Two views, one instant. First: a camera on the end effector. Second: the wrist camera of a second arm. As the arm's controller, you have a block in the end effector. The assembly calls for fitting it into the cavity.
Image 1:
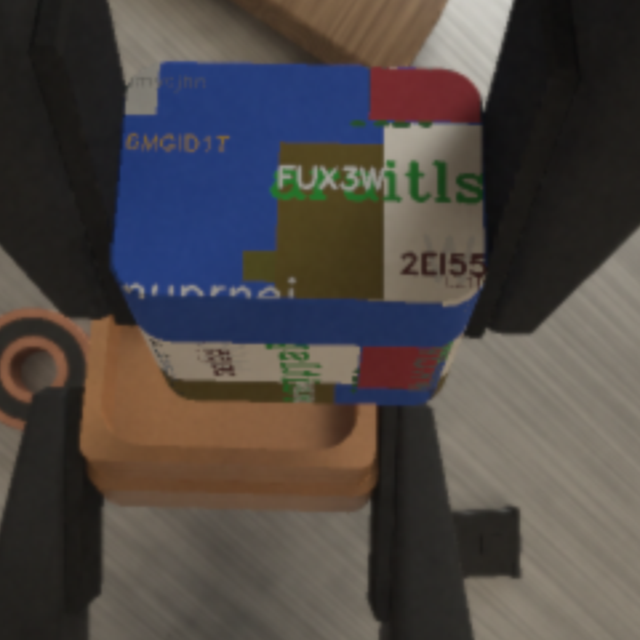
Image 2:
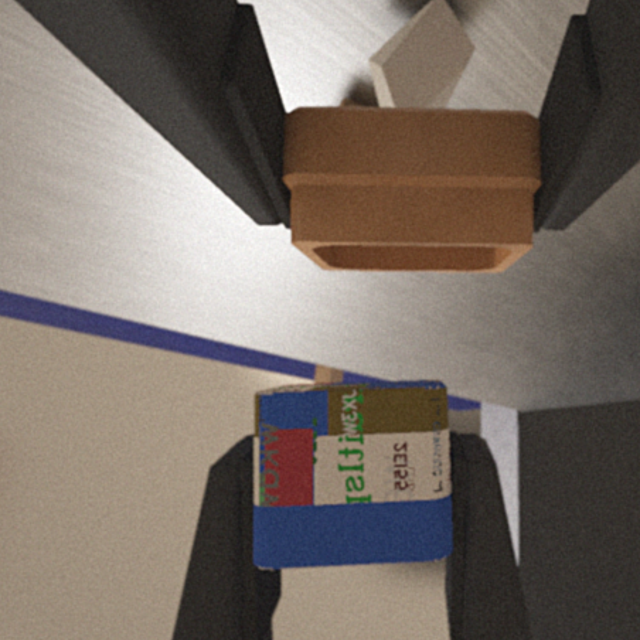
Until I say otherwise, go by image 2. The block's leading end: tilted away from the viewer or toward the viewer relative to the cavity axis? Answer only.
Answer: away
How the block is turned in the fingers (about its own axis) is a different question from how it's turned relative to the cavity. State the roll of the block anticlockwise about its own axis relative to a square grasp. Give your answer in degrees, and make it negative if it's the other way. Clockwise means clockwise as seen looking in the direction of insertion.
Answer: 0
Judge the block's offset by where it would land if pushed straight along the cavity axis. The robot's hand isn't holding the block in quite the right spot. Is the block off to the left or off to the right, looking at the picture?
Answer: It's off to the left.
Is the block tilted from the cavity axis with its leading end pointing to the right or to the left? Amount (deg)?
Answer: left, 2°
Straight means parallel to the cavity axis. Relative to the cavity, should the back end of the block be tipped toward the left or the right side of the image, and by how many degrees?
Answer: Toward the left side, 2 degrees
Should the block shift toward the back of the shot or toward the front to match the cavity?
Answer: Toward the back
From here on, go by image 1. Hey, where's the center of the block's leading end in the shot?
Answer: [306, 308]
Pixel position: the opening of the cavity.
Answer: [233, 356]
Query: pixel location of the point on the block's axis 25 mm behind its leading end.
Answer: [302, 197]
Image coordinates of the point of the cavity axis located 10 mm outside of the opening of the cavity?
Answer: [228, 328]
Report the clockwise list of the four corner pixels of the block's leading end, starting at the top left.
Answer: [174, 214], [443, 221], [445, 407], [161, 401]
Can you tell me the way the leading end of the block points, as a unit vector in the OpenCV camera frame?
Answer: [-0.01, 0.24, 0.97]
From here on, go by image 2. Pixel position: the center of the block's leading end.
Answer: [357, 385]
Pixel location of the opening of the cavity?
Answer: [413, 259]
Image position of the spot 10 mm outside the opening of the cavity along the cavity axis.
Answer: [412, 308]
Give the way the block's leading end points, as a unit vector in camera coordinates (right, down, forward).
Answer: [-0.03, -0.99, 0.10]
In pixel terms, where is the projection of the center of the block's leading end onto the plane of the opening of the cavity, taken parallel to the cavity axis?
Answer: [359, 255]
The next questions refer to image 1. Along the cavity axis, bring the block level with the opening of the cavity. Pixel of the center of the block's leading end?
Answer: [303, 383]
